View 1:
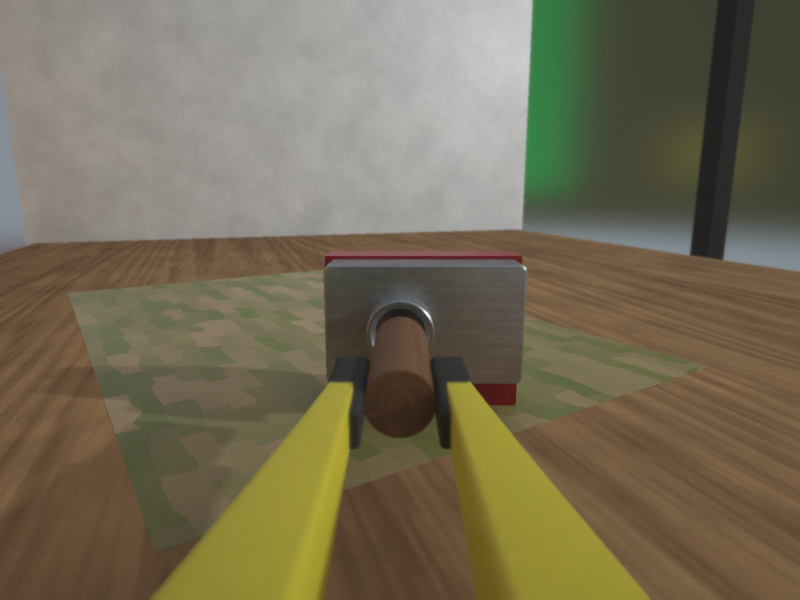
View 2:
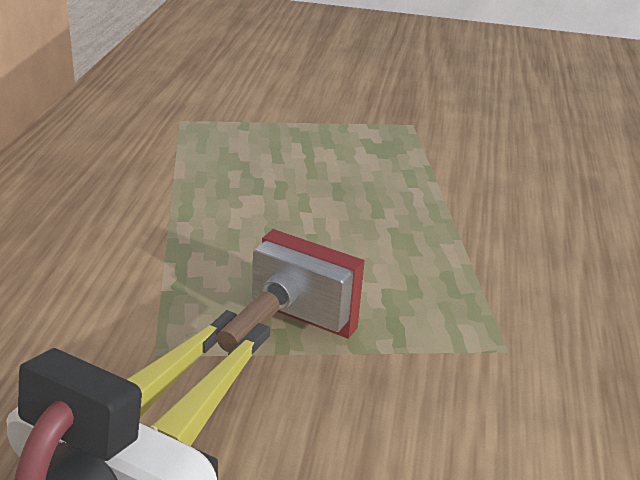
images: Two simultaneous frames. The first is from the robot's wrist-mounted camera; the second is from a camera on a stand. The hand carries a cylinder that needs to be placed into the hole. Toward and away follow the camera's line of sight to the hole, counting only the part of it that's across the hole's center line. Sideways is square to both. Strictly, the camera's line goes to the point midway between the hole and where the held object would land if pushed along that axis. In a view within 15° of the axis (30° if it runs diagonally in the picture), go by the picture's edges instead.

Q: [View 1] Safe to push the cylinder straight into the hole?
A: Yes. It's lined up and straight, so guide it straight in.
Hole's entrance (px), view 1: (400, 334)
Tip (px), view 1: (400, 341)
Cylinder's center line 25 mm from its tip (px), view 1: (400, 367)
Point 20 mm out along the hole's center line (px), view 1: (400, 352)
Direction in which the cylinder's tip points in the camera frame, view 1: [0.01, -0.21, 0.98]
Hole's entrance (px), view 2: (275, 295)
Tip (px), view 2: (269, 302)
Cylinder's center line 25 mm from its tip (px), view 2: (249, 321)
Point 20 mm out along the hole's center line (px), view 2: (260, 310)
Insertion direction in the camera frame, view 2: [0.47, -0.45, 0.76]
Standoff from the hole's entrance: 9 mm
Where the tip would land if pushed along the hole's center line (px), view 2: (275, 295)
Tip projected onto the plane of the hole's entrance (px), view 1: (400, 334)
